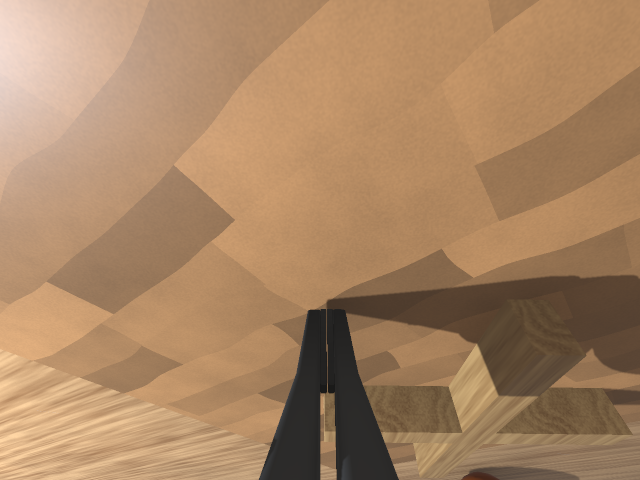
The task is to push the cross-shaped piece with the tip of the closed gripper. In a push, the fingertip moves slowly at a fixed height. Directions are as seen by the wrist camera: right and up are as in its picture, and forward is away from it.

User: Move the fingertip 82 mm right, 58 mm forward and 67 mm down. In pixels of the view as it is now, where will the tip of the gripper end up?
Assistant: (472, 409)

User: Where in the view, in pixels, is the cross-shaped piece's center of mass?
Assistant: (465, 414)

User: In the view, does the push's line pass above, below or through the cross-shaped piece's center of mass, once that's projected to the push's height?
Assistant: Through it

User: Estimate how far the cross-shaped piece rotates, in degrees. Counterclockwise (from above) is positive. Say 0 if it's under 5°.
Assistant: 0
